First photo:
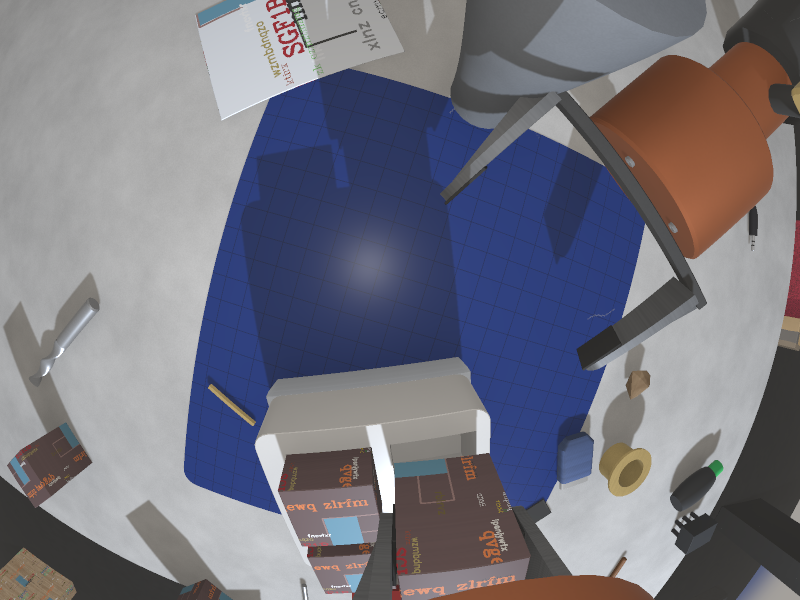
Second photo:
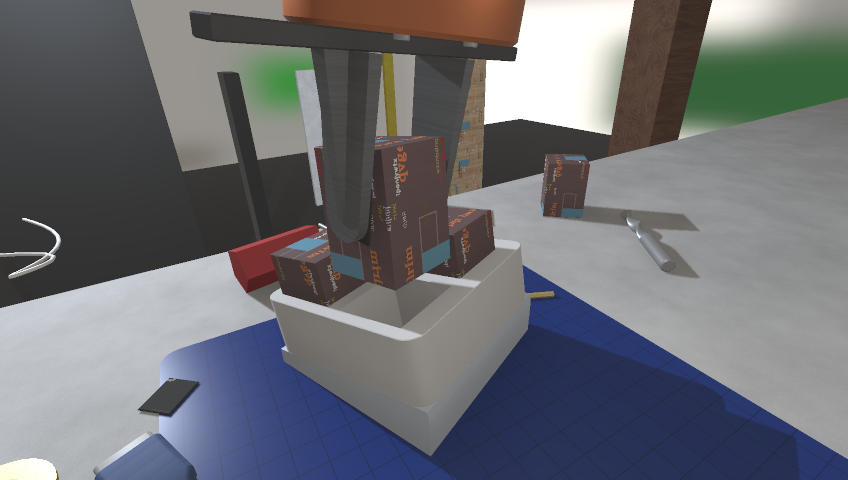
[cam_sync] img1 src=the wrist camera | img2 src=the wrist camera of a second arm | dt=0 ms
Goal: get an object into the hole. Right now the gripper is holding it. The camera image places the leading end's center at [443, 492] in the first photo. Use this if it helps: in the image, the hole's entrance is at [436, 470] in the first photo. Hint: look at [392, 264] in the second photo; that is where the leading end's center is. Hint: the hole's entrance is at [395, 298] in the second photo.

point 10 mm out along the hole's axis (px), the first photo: [440, 484]
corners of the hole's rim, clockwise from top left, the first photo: [389, 444], [476, 430], [475, 490], [398, 503]
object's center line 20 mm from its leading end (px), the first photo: [449, 526]
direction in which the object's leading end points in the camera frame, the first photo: [-0.03, -0.21, 0.98]
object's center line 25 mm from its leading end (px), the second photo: [387, 211]
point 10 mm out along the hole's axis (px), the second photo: [391, 279]
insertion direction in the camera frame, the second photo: [0.16, 0.92, 0.35]
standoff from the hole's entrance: 17.5 mm
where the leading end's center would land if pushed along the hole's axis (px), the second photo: [399, 298]
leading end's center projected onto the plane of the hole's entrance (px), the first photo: [435, 466]
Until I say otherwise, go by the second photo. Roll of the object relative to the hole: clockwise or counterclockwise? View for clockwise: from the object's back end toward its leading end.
clockwise
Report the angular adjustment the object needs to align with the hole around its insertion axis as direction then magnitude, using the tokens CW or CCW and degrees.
CCW 2
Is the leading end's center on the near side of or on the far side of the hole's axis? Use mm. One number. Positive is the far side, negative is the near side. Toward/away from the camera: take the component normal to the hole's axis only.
-1.7
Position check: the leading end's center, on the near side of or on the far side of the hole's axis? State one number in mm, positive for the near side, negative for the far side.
1.7
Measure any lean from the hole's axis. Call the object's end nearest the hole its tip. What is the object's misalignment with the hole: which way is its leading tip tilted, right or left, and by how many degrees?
Left, 5 degrees
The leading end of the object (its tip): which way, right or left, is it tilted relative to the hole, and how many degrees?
Left, 5°
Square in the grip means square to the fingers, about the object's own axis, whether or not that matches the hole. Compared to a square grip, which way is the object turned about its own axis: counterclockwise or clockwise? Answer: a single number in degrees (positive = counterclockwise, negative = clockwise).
5
